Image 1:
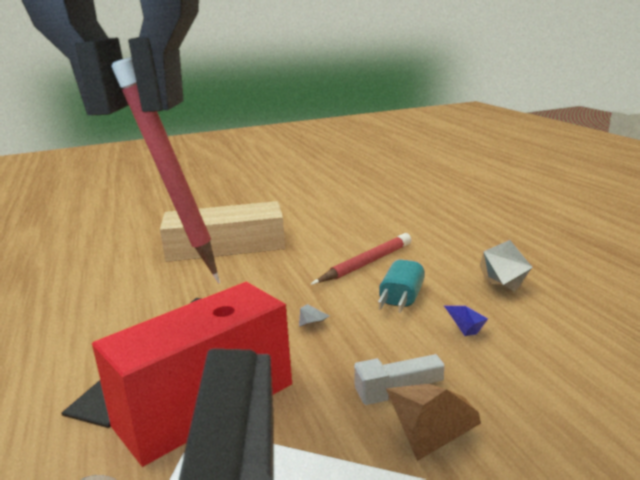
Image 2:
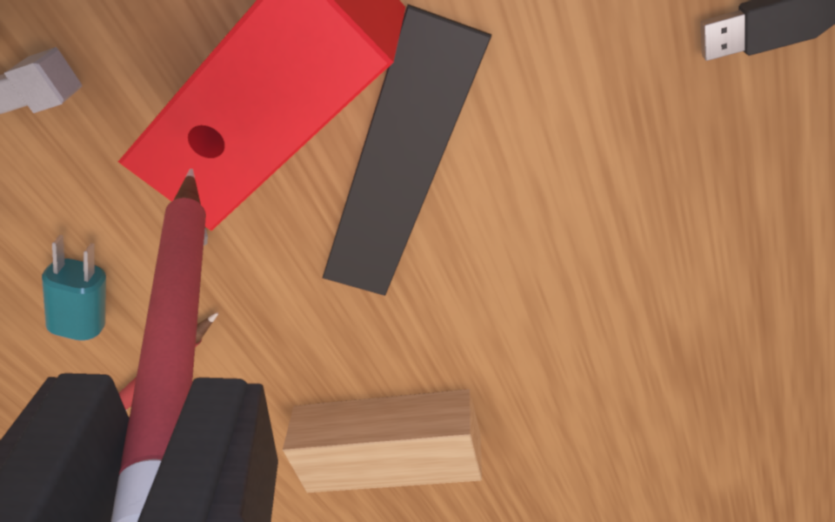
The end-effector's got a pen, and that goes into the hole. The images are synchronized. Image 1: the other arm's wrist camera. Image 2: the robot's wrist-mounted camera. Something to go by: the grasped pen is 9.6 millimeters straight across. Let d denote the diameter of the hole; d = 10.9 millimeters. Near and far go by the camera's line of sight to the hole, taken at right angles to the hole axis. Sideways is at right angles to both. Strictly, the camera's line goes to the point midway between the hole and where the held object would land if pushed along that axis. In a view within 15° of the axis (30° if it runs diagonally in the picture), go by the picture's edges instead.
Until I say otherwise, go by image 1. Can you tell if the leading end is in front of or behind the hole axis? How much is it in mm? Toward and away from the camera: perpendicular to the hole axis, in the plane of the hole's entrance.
Behind, 0.7 mm
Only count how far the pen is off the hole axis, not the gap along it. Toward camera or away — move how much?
0.7 mm toward the camera.
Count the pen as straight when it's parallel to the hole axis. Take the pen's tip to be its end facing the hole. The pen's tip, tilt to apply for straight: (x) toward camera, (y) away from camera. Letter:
y
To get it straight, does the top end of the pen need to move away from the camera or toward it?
Toward
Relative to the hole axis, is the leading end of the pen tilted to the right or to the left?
Right
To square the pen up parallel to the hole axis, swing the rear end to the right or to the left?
Right
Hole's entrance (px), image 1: (223,311)
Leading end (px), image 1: (219,283)
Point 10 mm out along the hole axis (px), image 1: (221,293)
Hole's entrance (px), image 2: (206,142)
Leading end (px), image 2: (191,170)
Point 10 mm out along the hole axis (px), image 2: (195,159)
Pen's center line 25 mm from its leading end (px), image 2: (184,221)
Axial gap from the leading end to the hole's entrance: 15.1 mm
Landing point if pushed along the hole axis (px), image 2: (208,143)
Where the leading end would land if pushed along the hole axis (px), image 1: (222,310)
